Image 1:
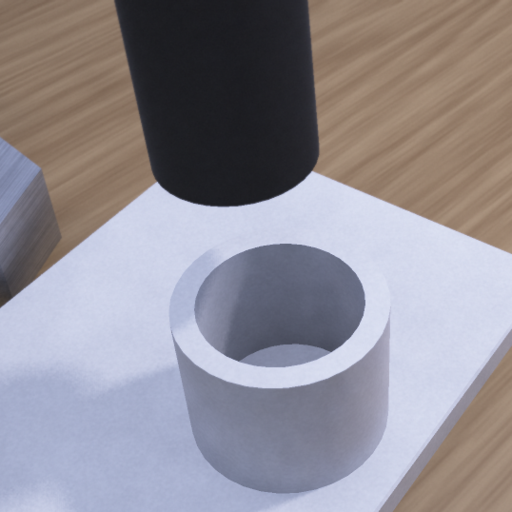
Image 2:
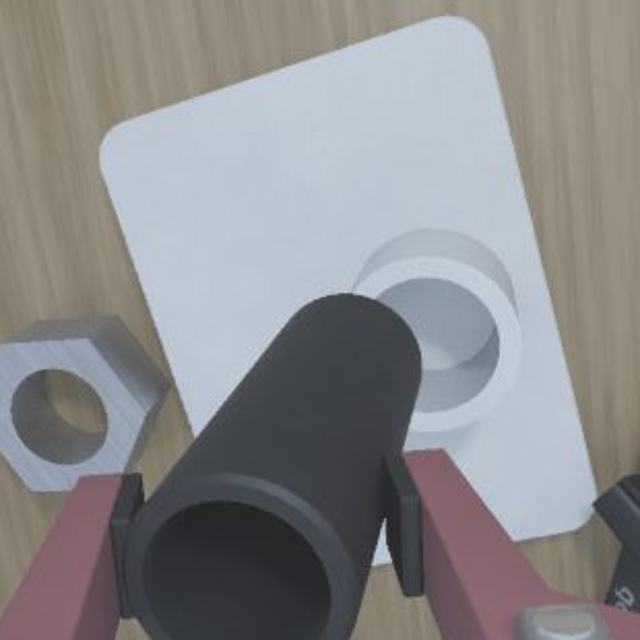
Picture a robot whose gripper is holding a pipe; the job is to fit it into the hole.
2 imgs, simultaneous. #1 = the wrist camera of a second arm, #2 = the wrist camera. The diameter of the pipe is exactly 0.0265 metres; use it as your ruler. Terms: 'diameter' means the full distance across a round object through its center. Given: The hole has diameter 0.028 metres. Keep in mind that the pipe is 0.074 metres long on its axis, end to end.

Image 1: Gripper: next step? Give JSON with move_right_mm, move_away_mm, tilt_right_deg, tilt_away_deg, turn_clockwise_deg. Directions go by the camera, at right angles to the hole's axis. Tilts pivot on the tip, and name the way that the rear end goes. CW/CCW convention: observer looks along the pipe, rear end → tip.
{"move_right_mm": 4.6, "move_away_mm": -12.6, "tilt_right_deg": 1, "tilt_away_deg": -2, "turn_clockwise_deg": 0}
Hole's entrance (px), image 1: (280, 301)
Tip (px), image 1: (235, 153)
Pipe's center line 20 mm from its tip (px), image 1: (218, 40)
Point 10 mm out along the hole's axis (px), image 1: (276, 257)
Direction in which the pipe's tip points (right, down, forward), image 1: [0.03, 0.73, 0.68]
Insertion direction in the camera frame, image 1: [0.00, 0.71, 0.70]
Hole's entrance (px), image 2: (426, 346)
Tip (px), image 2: (347, 365)
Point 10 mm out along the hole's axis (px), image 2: (424, 362)
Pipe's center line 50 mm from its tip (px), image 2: (284, 489)
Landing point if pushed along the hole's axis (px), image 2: (360, 330)
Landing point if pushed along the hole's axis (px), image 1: (247, 252)
